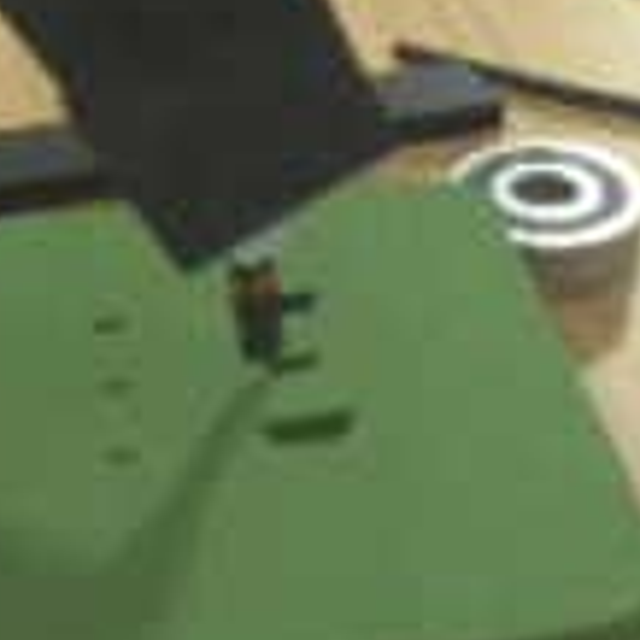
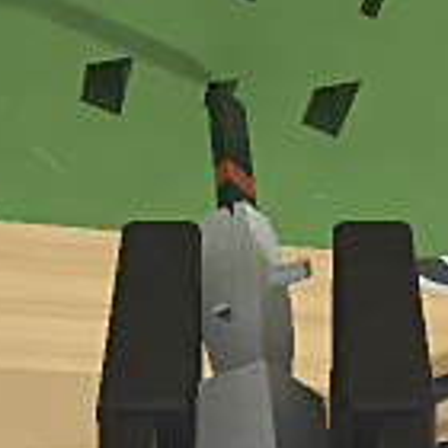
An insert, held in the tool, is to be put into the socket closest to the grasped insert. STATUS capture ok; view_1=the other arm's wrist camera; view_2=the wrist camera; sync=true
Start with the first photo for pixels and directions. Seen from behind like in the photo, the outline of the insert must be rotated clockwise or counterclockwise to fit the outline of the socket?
clockwise
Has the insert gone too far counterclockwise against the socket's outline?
Yes
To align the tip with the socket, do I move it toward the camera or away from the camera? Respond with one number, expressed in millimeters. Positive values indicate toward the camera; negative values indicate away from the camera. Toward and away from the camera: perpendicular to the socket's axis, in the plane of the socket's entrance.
0.0
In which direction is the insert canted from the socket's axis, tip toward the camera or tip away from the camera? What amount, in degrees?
Toward, 6.7 degrees
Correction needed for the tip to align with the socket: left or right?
Right
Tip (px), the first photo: [267, 354]
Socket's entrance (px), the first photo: [291, 364]
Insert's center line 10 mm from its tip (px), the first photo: [255, 266]
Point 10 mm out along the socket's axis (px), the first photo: [283, 282]
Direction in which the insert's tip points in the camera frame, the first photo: [-0.04, 0.82, 0.57]
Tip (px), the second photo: [223, 97]
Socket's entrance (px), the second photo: [217, 96]
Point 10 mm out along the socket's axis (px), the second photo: [215, 197]
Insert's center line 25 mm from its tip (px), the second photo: [253, 382]
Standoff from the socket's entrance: 1.4 mm
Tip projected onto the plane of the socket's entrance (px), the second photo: [223, 83]
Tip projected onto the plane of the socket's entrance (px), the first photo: [268, 366]
